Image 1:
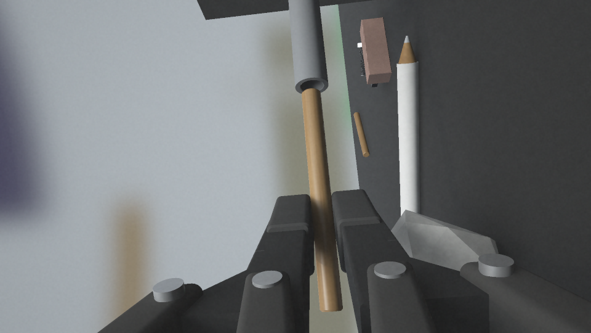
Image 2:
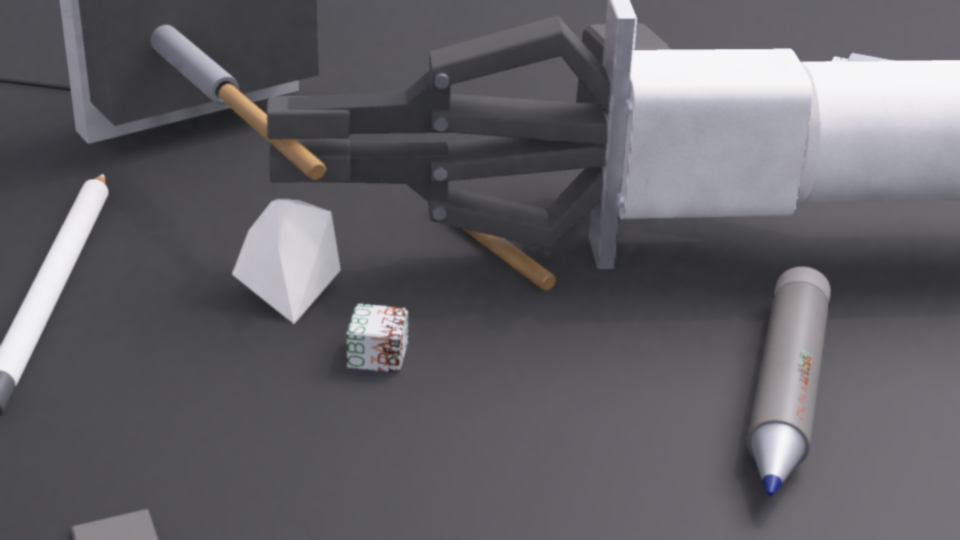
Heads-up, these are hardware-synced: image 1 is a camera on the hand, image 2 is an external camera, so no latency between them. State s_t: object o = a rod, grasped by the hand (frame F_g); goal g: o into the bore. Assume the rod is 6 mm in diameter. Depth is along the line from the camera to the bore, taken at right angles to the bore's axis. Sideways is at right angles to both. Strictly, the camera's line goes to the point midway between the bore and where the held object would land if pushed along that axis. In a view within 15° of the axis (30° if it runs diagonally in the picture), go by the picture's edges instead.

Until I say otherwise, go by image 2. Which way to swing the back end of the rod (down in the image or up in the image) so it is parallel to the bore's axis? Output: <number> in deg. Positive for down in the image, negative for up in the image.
0
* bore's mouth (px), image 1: [311, 86]
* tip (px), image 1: [311, 92]
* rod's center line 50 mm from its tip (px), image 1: [326, 254]
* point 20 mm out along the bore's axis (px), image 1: [317, 145]
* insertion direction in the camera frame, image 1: [-0.07, -0.94, 0.32]
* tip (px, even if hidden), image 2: [226, 92]
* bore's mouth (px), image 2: [225, 91]
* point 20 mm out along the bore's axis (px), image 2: [251, 114]
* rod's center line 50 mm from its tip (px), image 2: [295, 152]
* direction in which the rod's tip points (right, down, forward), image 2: [-0.56, -0.46, 0.69]
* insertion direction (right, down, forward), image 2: [-0.56, -0.46, 0.69]
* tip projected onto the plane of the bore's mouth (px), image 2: [224, 90]
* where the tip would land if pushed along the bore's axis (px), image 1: [310, 87]
